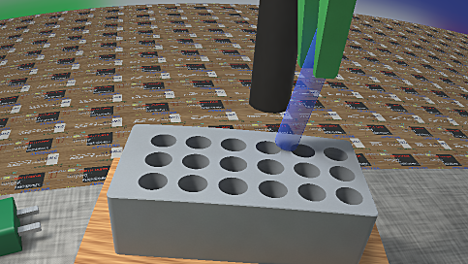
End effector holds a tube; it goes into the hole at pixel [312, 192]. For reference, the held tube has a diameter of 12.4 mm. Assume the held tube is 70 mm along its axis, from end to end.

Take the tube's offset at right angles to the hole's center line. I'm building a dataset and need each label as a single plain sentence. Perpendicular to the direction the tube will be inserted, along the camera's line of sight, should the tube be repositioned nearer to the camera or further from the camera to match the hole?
It should be repositioned nearer to the camera.
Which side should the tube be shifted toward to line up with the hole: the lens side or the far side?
the lens side
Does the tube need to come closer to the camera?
Yes.
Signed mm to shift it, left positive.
-18 mm
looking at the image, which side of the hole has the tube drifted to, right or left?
left
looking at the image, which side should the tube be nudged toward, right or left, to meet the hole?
right
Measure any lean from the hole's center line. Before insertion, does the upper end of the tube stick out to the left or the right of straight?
right
